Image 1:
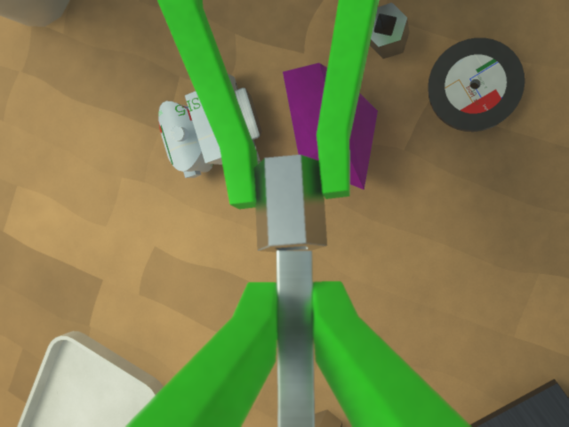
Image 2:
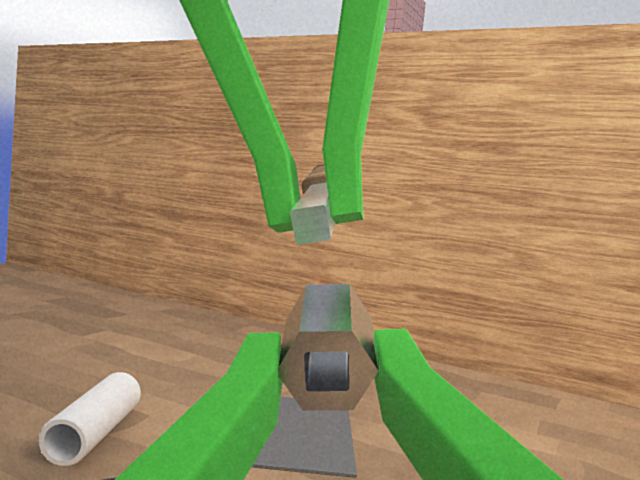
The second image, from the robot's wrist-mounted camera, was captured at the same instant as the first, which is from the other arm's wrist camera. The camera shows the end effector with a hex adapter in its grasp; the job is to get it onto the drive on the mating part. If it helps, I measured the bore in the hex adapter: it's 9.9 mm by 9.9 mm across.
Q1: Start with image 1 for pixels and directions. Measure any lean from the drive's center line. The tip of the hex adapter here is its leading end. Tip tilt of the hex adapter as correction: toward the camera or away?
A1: As correction, the tip should be tilted 4.8° away from the camera.

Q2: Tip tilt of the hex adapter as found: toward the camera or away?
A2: As found, the tip is tilted 4.8° toward the camera.

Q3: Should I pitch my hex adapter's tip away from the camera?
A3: Yes.

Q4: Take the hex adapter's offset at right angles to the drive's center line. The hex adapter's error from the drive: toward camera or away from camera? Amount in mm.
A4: Away from camera, 25.7 mm.

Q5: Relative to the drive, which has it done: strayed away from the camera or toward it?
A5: away

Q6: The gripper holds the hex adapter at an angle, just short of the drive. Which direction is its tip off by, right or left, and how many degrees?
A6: Right, 2.4 degrees

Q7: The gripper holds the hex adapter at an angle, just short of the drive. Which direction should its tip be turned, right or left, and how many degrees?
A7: Left, 2.4 degrees

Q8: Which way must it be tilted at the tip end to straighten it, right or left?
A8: left

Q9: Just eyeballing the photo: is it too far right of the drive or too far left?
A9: It's too far left.
